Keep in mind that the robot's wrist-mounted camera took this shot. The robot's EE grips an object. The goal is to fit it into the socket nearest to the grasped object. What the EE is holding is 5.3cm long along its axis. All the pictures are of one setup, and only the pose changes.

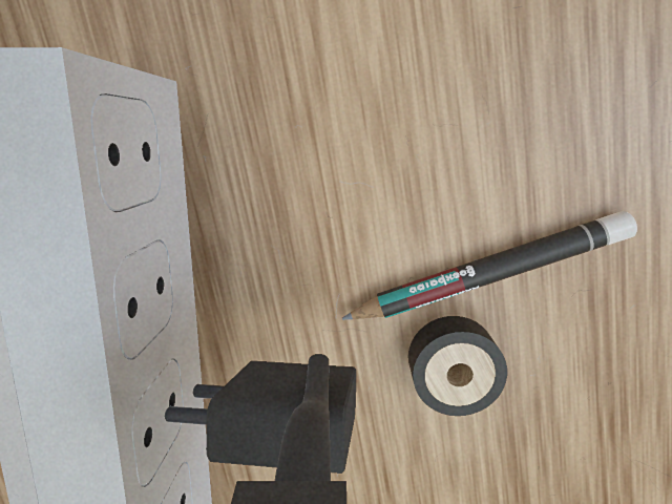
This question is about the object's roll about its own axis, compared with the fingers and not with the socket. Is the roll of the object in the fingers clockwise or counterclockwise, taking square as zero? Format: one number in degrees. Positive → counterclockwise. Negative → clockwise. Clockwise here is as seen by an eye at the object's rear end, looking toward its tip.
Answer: -14
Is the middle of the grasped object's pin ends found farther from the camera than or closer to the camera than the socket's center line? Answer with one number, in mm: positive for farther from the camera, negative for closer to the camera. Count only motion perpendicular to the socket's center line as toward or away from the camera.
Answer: -5.3
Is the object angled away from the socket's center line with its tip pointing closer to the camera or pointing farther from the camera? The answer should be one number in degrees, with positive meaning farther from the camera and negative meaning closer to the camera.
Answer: 4
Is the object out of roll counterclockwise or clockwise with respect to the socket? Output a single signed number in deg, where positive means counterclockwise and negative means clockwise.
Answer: -11
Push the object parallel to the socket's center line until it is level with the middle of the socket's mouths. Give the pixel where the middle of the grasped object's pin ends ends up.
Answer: [156, 400]

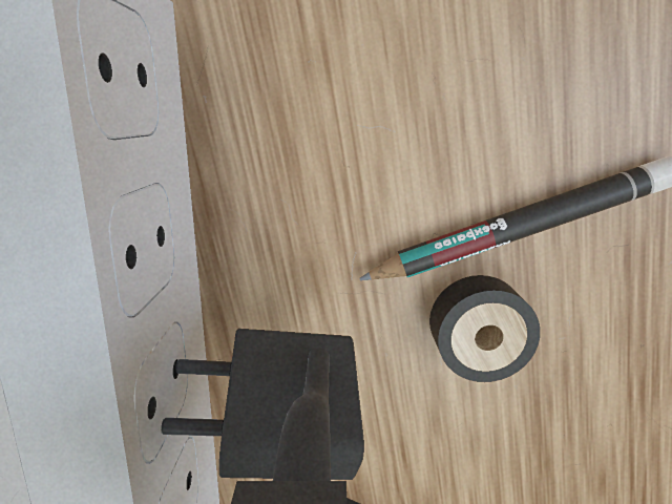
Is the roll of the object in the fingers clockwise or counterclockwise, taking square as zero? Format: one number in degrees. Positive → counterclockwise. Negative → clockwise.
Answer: 25
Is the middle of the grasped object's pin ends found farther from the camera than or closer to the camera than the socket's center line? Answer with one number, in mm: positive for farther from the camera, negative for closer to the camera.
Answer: 1.4
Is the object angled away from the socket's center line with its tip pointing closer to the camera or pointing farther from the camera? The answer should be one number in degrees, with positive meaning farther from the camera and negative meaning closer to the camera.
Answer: -10
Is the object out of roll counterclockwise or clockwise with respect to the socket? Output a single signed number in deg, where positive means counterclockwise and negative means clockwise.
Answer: 24
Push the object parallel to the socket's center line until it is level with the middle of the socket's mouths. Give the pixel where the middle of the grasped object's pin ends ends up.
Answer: [165, 394]
